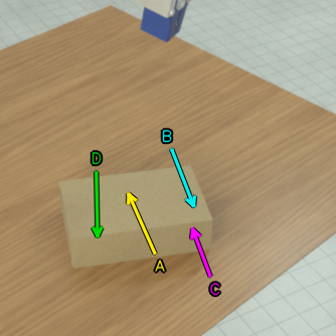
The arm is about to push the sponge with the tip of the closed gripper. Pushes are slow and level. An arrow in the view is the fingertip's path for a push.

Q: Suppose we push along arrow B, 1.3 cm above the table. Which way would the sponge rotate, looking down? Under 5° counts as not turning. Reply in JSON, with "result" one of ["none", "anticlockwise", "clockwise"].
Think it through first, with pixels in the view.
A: The push goes from (171, 149) to (193, 205).
In the view, it goes mostly down.
The center of mass is at (134, 214).
The push's line passes right of the center of mass.
Pushing down, right of the center of mass, turns it clockwise.
Answer: {"result": "clockwise"}
